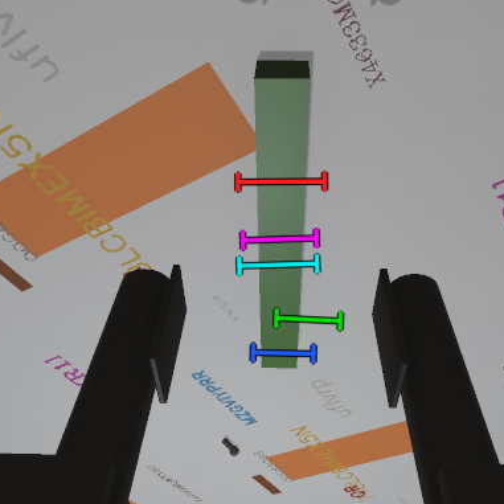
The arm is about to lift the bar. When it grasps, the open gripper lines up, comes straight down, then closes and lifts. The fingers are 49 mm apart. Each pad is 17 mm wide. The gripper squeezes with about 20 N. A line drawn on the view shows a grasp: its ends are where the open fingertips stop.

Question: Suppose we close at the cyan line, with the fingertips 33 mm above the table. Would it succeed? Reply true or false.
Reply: false
